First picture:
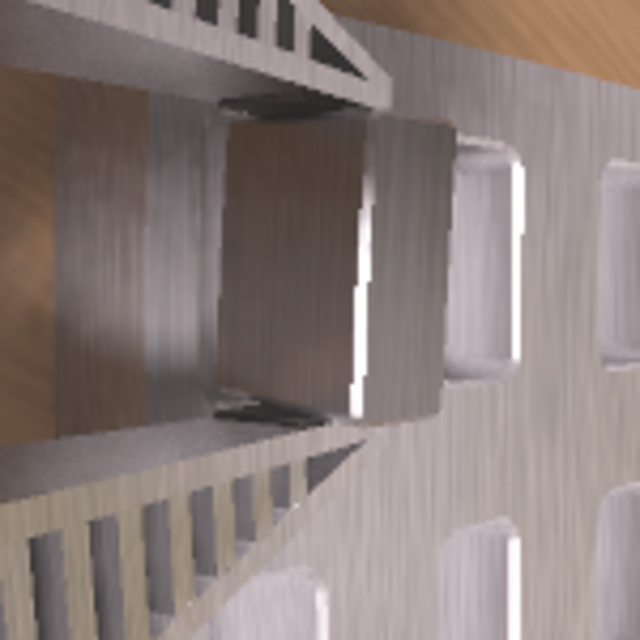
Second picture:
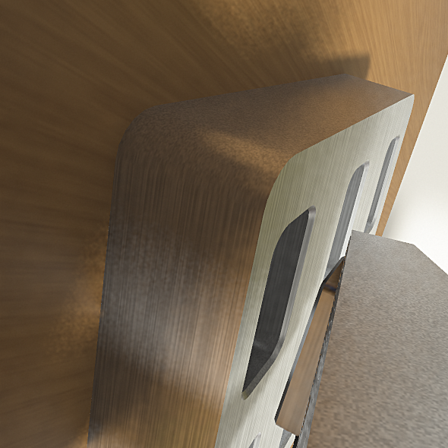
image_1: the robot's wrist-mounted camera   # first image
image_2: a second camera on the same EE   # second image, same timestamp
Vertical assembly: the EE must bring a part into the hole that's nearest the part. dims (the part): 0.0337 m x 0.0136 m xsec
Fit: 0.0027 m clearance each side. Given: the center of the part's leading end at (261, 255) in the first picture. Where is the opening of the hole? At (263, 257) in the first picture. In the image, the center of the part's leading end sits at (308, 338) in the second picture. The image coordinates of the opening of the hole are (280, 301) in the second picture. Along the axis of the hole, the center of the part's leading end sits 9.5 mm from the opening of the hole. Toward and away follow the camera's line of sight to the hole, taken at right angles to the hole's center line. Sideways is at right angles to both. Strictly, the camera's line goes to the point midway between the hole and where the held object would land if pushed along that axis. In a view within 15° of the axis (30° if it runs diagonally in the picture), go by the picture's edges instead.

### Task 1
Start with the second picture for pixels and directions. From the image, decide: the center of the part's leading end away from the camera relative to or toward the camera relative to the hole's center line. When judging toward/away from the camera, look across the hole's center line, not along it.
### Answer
Toward
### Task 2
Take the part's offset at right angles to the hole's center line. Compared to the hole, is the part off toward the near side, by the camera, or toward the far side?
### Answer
Toward the near side, 6 mm.
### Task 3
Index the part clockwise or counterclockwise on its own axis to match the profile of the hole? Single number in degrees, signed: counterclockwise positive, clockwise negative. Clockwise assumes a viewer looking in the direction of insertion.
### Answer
0
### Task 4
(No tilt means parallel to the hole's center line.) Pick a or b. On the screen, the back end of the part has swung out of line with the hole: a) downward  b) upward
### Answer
a
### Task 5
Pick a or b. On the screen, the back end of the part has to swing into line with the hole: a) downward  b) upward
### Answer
b
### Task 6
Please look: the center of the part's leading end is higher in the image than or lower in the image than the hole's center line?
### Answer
Lower
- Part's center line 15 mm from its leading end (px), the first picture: (338, 263)
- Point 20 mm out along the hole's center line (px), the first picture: (359, 256)
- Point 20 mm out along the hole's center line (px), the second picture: (368, 338)
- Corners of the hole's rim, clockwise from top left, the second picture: (278, 236), (316, 205), (281, 350), (241, 403)
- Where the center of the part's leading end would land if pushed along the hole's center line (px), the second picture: (264, 319)
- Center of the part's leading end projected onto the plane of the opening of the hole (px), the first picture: (219, 256)
